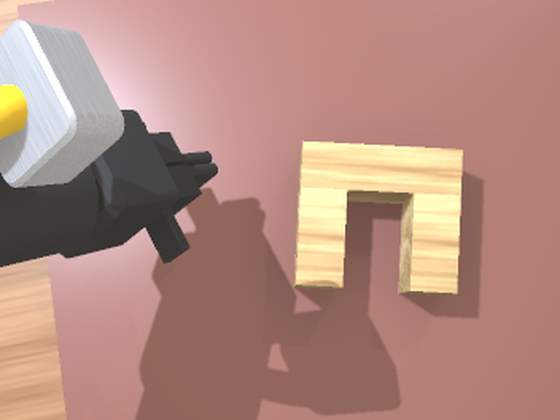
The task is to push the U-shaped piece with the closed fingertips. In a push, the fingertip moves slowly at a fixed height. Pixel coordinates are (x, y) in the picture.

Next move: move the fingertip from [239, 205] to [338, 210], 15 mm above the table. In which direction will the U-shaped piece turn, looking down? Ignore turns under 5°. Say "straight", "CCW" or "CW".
straight
